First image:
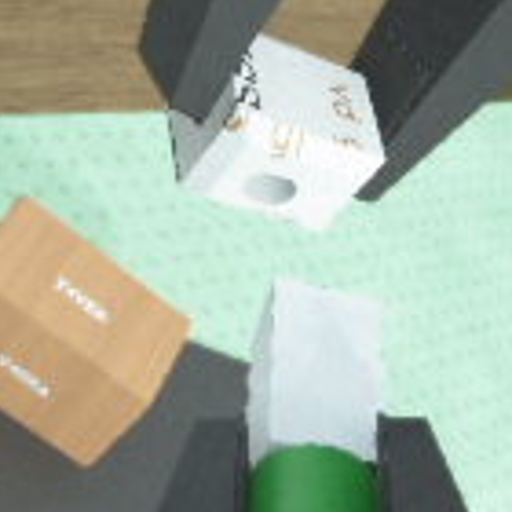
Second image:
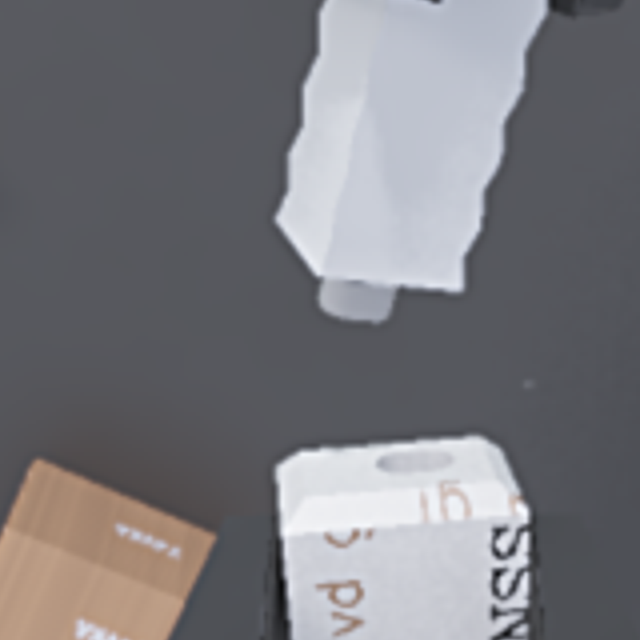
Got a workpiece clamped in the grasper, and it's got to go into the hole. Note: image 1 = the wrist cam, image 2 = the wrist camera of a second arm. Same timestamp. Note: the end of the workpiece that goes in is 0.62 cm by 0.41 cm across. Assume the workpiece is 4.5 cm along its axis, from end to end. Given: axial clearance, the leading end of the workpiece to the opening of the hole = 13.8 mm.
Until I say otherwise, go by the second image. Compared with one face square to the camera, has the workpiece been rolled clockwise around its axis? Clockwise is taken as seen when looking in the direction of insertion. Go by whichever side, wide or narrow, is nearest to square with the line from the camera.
no

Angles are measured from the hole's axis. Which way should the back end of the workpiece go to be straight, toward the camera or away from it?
Away from the camera, by 6°.

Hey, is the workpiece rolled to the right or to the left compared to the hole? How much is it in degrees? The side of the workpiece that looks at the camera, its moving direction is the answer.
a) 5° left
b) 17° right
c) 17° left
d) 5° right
b

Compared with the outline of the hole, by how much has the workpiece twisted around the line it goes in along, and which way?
Anticlockwise, 17°.

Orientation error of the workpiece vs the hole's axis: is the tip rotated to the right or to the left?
left

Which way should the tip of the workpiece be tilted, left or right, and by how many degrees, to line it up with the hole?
Right, 17 degrees

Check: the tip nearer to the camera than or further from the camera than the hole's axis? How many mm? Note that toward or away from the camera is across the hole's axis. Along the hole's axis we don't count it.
further, 1 mm

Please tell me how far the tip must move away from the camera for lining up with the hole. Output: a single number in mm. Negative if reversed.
-1
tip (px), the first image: x=314, y=297
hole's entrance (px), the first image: x=269, y=189
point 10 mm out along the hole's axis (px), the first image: x=283, y=256
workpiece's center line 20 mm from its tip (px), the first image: x=313, y=419
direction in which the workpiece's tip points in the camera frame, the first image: [0.02, -0.77, 0.64]
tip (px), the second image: x=353, y=309
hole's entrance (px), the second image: x=414, y=461
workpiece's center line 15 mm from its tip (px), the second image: x=398, y=133
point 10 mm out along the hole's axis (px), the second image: x=410, y=353
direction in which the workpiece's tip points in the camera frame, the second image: [-0.26, 0.79, 0.55]
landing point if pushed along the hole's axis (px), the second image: x=362, y=460
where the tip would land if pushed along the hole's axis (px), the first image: x=294, y=205

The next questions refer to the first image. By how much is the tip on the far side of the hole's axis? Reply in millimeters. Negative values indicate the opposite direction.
4

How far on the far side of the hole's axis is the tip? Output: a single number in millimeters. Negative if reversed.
4
